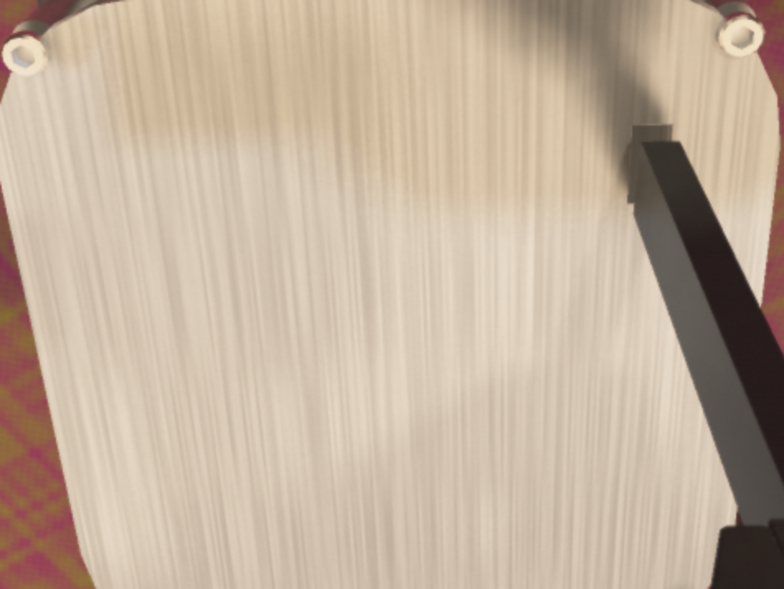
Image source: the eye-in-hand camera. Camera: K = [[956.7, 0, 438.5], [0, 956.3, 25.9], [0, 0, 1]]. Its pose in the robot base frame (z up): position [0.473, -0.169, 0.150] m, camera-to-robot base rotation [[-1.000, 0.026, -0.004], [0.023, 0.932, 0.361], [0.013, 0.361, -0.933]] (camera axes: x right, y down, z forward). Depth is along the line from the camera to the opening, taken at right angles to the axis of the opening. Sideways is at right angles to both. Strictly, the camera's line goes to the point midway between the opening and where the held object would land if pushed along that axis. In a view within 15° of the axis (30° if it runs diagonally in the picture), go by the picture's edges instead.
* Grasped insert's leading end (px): [656, 178]
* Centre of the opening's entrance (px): [650, 164]
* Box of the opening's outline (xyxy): [628, 125, 673, 202]
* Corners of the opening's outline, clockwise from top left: [632, 126], [673, 125], [667, 201], [628, 202]
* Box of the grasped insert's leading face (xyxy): [633, 141, 680, 214]
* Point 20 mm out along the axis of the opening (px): [701, 280]
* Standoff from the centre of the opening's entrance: 2.7 mm
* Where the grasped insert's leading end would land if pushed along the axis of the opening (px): [650, 165]
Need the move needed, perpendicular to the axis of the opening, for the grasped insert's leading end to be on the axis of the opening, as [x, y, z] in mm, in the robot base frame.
[0.0, -0.1, 0.0]
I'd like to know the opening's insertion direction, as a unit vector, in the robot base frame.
[0.00, 0.00, -1.00]
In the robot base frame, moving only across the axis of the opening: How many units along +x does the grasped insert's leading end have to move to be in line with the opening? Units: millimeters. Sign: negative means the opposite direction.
0.0
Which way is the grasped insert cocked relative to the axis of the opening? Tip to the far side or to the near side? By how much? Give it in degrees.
Near side, 4°
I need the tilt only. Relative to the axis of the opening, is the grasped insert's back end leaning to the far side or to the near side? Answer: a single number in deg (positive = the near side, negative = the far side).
-4
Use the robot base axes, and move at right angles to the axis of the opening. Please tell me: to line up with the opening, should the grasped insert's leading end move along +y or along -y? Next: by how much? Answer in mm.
-y, 0.1 mm
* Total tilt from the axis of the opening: 4°
